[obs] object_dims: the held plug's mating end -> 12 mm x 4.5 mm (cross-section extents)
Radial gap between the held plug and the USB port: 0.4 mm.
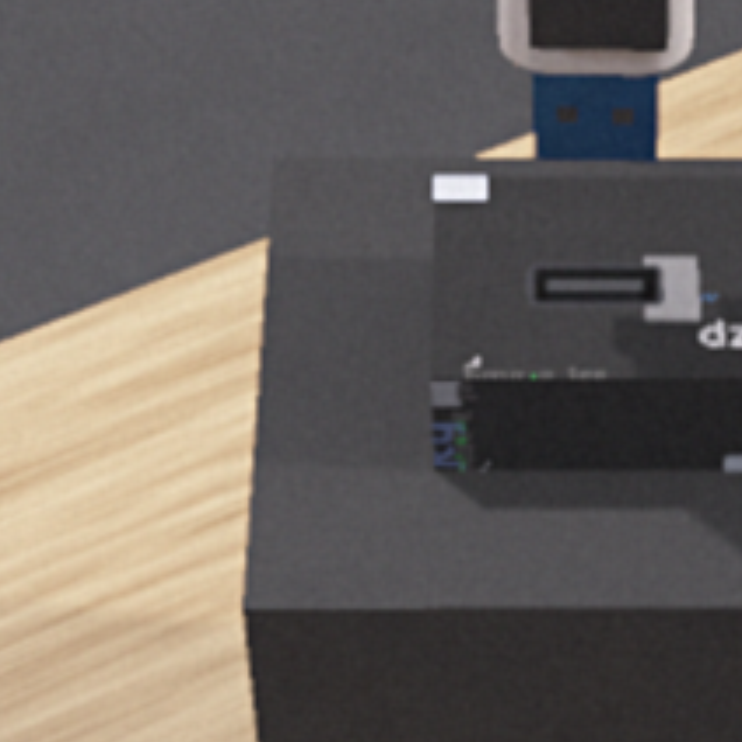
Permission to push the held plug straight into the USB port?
No. Twist the held plug 4° counterclockwise, as seen from its rear end. Then push it straight in.
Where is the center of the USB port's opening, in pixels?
[595, 285]
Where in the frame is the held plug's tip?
[596, 147]
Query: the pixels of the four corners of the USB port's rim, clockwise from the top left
[532, 267], [657, 267], [659, 303], [533, 302]
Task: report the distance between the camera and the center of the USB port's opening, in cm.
29.9 cm
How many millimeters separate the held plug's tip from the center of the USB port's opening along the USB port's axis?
17.7 mm
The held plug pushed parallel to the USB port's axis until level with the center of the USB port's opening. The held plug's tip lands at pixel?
[592, 285]
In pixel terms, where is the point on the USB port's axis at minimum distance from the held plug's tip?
[599, 147]
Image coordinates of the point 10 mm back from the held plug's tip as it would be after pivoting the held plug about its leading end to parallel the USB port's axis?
[598, 63]
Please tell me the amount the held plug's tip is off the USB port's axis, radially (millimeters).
0.3
